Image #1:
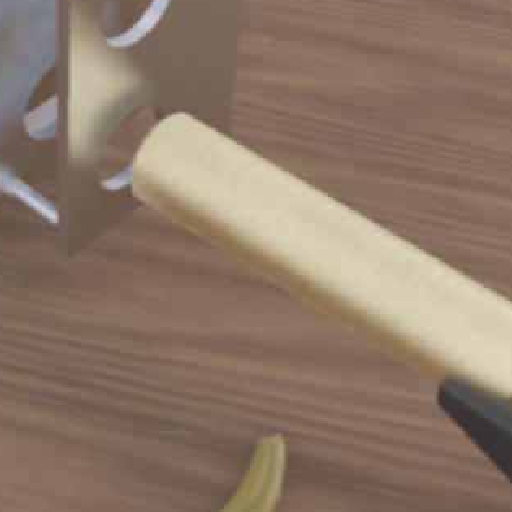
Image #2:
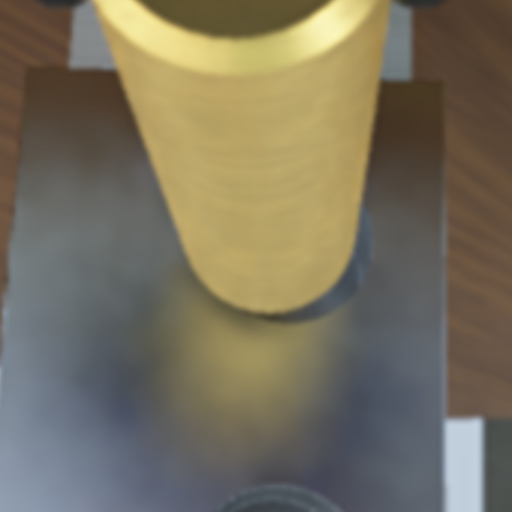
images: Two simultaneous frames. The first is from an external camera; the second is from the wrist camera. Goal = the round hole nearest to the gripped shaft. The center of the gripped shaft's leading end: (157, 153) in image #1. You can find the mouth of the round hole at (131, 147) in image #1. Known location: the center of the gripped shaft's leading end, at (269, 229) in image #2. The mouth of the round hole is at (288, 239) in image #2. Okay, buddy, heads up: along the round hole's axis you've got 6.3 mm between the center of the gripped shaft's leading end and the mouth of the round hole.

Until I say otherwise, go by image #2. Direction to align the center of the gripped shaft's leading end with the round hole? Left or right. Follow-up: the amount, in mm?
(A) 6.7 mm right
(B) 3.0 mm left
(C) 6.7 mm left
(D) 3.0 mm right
D
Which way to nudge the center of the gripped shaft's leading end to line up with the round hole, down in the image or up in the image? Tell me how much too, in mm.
0.0 mm
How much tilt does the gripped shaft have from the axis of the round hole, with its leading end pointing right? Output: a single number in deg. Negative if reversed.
2
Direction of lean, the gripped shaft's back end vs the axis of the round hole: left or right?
Left
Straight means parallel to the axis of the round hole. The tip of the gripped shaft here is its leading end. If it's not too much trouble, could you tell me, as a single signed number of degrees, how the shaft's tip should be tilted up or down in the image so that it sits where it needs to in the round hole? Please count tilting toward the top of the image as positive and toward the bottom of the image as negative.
-2°
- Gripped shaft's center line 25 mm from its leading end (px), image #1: (231, 197)
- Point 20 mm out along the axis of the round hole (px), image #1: (188, 185)
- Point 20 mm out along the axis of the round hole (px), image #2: (292, 205)
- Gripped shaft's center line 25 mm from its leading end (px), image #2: (265, 189)
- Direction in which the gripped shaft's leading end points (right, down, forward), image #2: [0.04, 0.30, 0.95]
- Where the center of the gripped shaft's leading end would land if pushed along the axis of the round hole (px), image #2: (268, 239)
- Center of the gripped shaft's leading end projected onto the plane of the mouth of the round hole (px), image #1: (139, 141)
